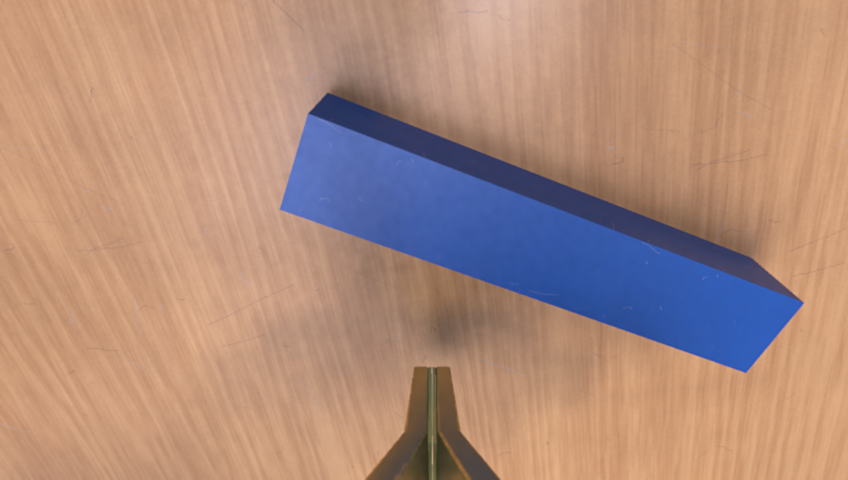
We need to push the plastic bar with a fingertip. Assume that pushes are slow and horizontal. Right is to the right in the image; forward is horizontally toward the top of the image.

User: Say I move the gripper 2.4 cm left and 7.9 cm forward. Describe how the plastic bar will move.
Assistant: It slides, and turns clockwise by about 20° (seen from above).

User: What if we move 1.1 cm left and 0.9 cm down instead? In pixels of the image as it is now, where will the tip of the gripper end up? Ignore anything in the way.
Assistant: (400, 372)

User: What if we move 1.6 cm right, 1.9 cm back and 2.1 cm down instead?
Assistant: (475, 391)
